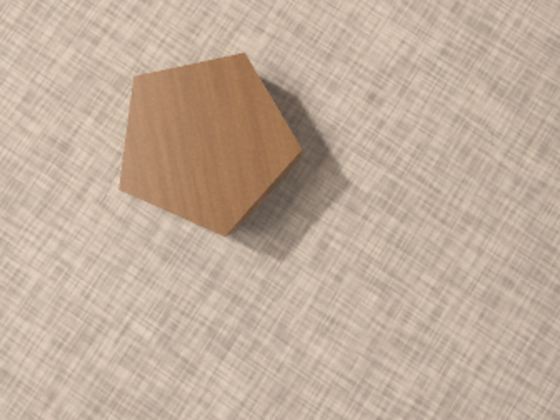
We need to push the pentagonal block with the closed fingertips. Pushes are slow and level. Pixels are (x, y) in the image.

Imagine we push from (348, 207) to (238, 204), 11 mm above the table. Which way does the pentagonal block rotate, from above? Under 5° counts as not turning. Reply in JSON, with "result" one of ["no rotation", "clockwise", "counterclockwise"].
{"result": "clockwise"}
